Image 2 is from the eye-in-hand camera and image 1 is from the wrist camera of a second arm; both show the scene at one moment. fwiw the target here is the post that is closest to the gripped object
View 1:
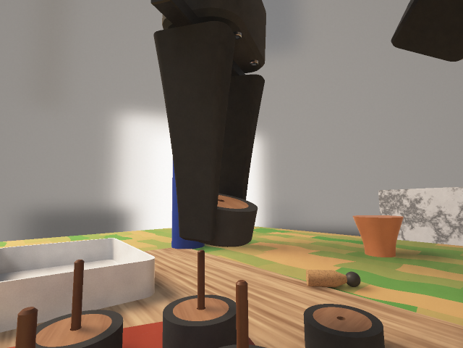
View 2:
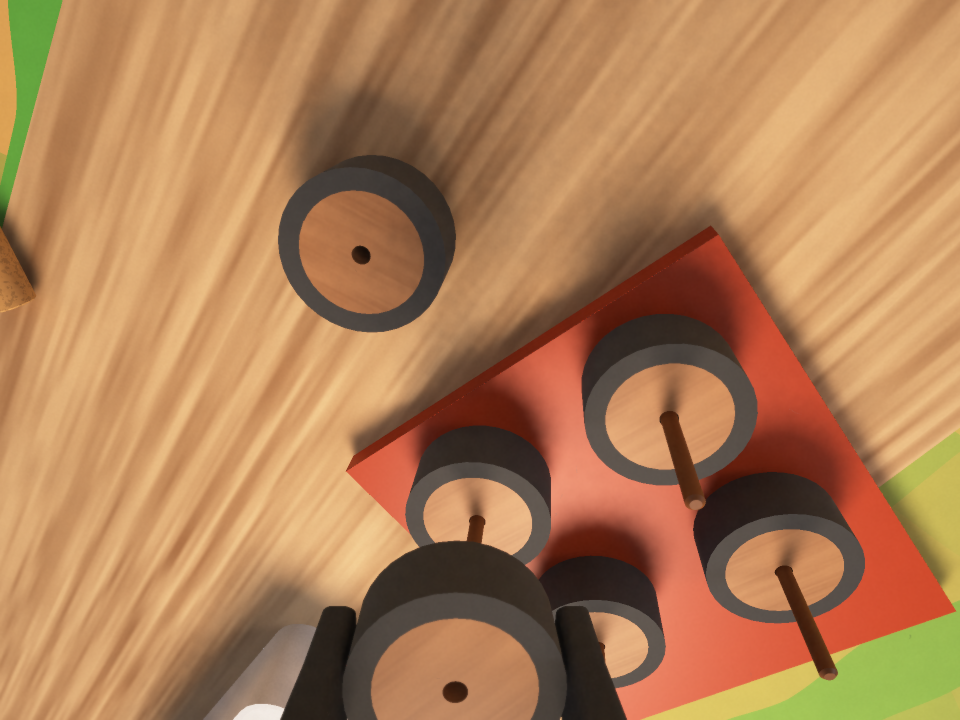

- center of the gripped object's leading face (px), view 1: (215, 232)
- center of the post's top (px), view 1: (201, 250)
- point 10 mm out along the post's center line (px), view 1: (201, 233)
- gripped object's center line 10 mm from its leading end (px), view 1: (218, 215)
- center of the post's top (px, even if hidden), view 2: (462, 614)
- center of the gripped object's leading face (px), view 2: (456, 626)
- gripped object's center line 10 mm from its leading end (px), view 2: (455, 658)
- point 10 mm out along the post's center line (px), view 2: (456, 650)
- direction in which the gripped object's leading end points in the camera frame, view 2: [-0.03, -0.22, 0.97]
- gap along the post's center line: 10.9 mm
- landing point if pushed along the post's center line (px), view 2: (462, 587)
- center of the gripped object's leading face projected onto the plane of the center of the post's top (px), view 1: (215, 251)
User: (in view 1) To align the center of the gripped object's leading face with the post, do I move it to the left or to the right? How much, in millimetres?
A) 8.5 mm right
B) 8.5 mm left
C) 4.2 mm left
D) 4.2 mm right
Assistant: B
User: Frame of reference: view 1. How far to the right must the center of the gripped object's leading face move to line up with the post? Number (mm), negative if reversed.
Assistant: -8.5
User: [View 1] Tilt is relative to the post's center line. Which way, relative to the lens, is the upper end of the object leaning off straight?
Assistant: Toward the lens
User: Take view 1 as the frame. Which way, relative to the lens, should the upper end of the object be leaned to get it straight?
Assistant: Away from the lens
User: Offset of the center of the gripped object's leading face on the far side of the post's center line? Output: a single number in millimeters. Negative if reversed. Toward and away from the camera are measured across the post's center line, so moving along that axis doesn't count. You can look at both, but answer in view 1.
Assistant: -3.9
